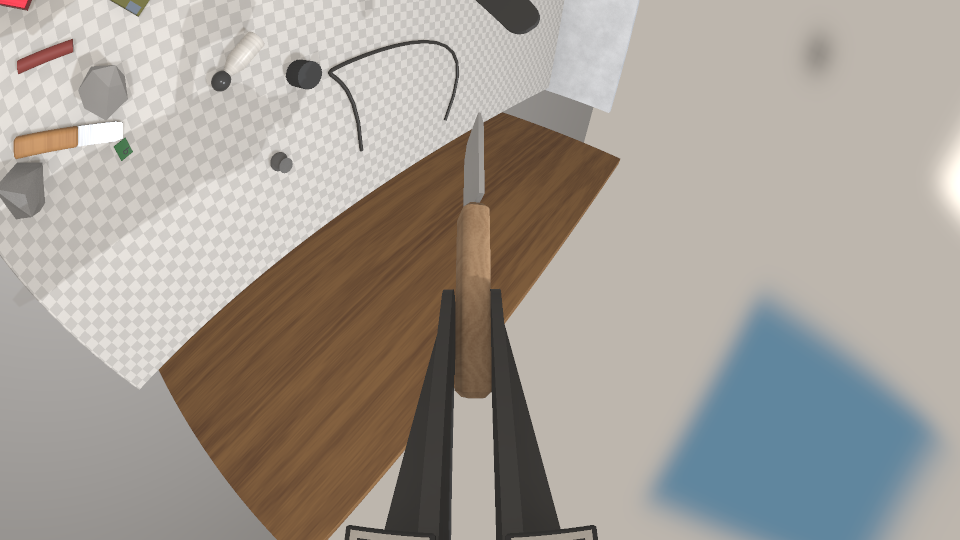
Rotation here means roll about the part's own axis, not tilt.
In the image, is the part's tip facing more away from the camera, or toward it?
away
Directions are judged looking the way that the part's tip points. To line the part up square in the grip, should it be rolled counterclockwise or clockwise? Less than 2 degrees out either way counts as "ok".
counterclockwise
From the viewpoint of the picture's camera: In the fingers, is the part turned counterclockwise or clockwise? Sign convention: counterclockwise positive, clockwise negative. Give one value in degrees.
-14
